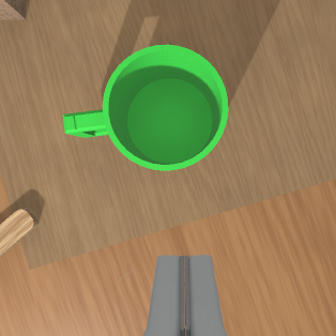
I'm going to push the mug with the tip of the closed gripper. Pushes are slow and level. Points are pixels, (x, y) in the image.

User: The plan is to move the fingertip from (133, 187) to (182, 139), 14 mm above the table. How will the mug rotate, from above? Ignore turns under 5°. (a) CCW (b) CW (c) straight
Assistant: a
